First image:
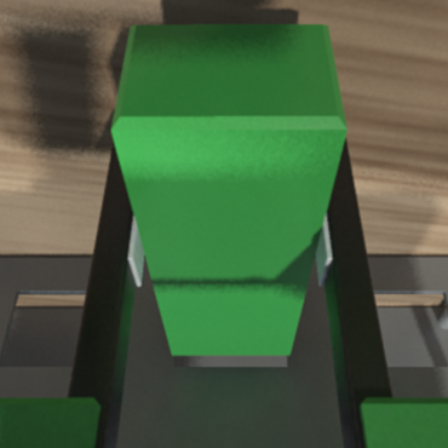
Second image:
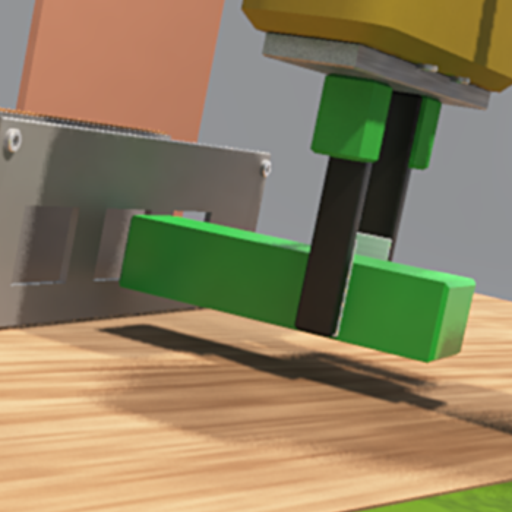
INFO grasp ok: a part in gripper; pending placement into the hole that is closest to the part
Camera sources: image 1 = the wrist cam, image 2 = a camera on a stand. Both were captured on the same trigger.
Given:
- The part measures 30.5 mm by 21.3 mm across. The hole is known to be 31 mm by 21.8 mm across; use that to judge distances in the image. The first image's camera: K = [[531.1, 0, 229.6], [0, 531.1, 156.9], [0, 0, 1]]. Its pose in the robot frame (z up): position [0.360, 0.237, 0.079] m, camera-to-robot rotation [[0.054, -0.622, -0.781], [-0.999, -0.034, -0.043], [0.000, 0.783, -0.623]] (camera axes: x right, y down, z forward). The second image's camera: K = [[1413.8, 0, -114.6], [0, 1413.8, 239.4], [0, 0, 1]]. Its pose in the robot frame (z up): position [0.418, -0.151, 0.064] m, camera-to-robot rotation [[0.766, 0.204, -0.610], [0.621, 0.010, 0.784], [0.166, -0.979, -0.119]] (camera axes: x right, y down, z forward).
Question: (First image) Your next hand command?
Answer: It's lined up and straight, so slide it straight in.

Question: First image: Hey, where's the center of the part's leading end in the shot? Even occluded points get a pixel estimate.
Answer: (230, 317)

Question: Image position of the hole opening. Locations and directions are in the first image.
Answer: (230, 327)

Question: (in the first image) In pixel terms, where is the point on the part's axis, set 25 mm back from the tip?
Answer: (230, 276)

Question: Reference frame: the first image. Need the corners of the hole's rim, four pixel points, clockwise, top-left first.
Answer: (178, 291), (283, 291), (288, 366), (173, 367)

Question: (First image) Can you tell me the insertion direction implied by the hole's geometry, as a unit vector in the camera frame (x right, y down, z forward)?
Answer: [0.00, 0.62, 0.78]

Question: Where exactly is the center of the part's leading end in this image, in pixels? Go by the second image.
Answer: (145, 249)

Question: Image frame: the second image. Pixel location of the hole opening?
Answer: (123, 244)

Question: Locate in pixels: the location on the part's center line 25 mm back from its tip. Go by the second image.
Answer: (223, 267)

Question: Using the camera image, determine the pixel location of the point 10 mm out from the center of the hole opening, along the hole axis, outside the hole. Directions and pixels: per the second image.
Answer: (153, 251)

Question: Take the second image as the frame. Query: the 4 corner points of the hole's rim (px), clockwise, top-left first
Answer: (106, 208), (151, 210), (138, 278), (93, 281)

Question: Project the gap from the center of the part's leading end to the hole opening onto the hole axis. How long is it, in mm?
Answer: 7.4 mm

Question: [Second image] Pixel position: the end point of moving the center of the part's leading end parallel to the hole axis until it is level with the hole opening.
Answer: (123, 244)

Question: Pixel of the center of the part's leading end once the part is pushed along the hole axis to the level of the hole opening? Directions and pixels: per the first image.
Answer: (230, 327)
